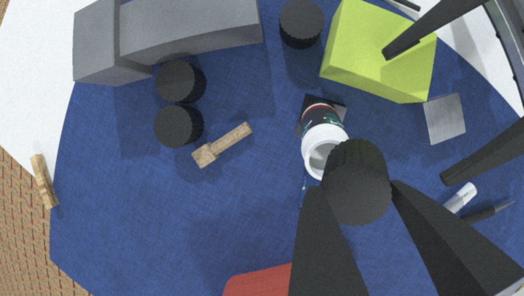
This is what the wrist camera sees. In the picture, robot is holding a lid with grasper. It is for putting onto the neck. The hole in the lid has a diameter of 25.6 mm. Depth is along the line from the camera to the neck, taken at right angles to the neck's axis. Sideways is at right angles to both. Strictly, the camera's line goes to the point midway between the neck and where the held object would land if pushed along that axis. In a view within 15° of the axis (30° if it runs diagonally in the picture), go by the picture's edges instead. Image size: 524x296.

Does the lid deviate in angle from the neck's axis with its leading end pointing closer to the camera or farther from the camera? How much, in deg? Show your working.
If it were straight, the lid would be seen about 31° from end-on
It's seen about 26° from end-on
Its rear end leans 31 - 26 = 5° closer to the camera, so its leading end points farther from the camera
Answer: 5° farther

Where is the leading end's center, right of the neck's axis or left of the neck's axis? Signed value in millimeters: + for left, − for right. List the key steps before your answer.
Leading end at (355, 167), neck at (328, 161)
Gap along the axis ≈ 4.1 mm
Pushed straight on, it lands at (354, 163)
Its miss has a component of 24.2 px right
Scale that way ≈ 1.91 px/mm
Offset = 24.2 / 1.91 = 12.7 mm
Answer: -12.7

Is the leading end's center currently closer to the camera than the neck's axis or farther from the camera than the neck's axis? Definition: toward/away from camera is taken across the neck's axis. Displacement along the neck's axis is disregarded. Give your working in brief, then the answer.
Leading end at (355, 167), neck at (328, 161)
Gap along the axis ≈ 4.1 mm
Pushed straight on, it lands at (354, 163)
Its miss has a component of 9.4 px farther from the camera
Scale that way ≈ 1.69 px/mm
Offset = 9.4 / 1.69 = 5.6 mm
Answer: Farther

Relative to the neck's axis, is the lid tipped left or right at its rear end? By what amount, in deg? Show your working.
Leading end at (355, 167)
20 mm back along its center line: (355, 187)
If it were straight, that would be at (363, 189)
The difference has a component of 7.6 px left
At about 2.25 px/mm, that's 7.6 / 2.25 = 3.4 mm
Its rear end leans asin(3.4 / 20) = 10° that way, so its leading end points right
Answer: 10° left

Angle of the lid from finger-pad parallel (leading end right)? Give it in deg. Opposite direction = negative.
21

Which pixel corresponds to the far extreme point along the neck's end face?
(334, 179)

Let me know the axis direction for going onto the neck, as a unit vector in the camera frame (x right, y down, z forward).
[0.15, -0.44, 0.89]

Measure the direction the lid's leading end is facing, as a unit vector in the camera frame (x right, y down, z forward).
[0.34, -0.39, 0.85]
